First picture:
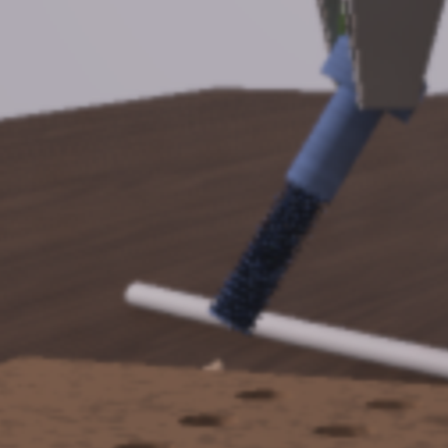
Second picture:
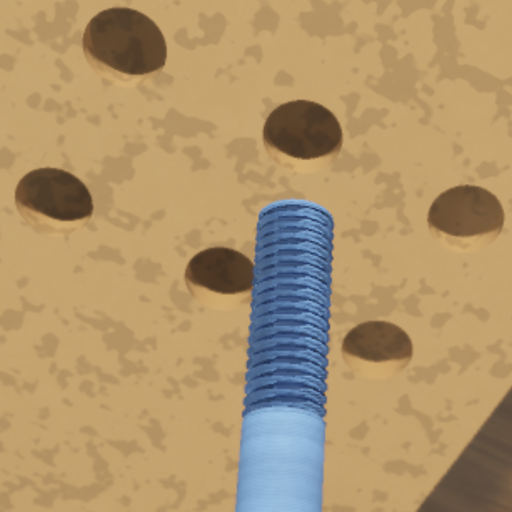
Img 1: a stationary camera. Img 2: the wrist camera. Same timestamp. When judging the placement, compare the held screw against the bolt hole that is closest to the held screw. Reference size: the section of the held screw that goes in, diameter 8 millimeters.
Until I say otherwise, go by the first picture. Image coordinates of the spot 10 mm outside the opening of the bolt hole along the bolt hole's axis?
(209, 351)
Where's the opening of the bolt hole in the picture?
(207, 420)
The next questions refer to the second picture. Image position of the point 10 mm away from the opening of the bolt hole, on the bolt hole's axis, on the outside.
(296, 176)
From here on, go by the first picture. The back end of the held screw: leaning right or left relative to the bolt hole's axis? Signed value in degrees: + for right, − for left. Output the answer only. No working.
+30
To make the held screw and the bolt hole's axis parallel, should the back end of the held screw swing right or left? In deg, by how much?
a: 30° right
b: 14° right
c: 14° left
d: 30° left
d
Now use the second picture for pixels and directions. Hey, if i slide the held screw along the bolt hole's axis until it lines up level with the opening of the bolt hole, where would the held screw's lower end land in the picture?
(304, 159)
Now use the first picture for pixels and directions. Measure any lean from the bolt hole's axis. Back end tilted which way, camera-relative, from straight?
Away from the camera.
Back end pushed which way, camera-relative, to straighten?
Toward the camera.
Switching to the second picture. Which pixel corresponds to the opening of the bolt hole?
(302, 137)
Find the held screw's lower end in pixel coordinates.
(296, 217)
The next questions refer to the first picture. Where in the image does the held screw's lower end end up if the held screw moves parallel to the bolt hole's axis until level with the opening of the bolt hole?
(226, 420)
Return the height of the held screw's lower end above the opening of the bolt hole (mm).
13.9 mm
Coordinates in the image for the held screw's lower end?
(228, 323)
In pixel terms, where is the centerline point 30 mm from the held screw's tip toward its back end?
(334, 145)
